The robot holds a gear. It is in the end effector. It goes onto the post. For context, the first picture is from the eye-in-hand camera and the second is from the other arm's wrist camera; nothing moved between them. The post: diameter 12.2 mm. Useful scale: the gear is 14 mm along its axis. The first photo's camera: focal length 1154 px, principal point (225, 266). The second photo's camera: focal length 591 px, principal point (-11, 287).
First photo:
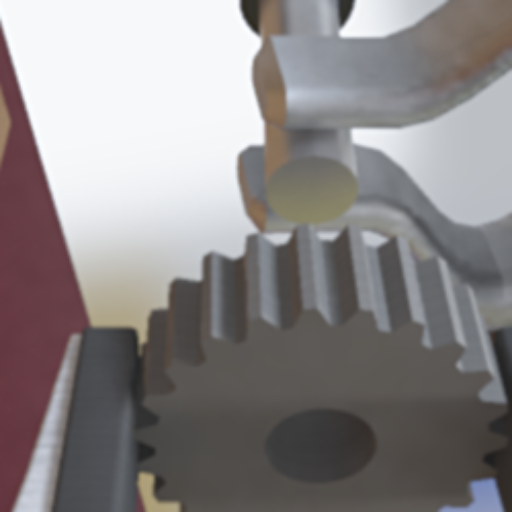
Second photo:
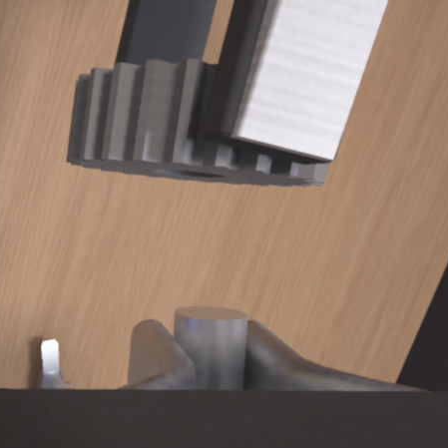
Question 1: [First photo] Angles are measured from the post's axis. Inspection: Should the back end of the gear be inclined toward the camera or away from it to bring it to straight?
The back end should be inclined 6.4° away from the camera.

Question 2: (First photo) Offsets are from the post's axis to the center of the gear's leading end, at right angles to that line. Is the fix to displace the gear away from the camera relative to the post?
No

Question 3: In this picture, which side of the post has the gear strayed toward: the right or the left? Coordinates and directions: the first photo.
It has strayed toward the left.
